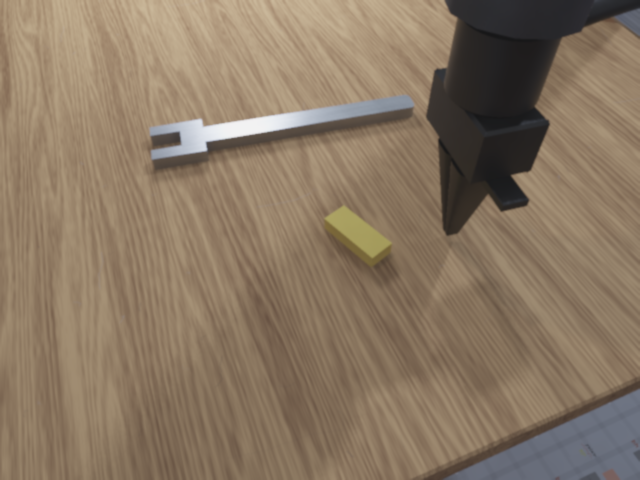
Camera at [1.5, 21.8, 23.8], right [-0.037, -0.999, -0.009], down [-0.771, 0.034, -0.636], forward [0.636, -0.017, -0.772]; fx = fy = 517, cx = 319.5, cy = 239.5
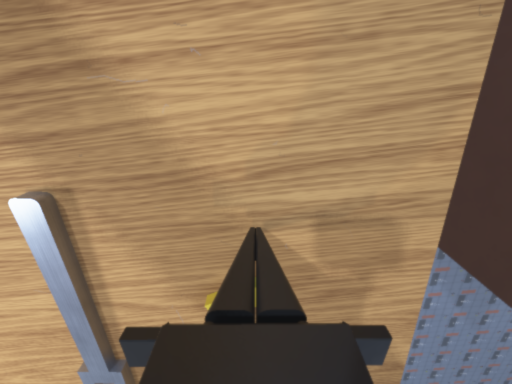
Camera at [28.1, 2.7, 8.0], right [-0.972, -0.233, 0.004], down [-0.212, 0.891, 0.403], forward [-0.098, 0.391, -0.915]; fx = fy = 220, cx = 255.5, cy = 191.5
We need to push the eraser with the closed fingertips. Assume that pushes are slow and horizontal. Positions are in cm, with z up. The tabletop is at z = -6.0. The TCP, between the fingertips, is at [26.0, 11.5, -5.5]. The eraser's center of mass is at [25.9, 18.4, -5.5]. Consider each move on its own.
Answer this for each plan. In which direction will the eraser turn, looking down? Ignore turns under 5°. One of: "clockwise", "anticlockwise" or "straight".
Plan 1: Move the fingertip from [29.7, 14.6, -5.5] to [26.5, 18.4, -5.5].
anticlockwise
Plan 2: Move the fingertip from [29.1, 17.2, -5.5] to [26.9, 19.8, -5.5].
anticlockwise
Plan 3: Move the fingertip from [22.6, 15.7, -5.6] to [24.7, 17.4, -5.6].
straight
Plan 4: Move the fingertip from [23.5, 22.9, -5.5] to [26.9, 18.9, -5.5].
clockwise
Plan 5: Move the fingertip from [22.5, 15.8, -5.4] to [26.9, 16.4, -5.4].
anticlockwise
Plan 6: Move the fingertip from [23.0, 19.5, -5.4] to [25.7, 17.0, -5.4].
anticlockwise
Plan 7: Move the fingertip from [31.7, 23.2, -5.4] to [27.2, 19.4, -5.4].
straight
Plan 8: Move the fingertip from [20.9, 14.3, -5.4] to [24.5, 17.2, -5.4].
straight
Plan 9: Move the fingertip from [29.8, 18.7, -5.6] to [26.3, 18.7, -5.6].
anticlockwise
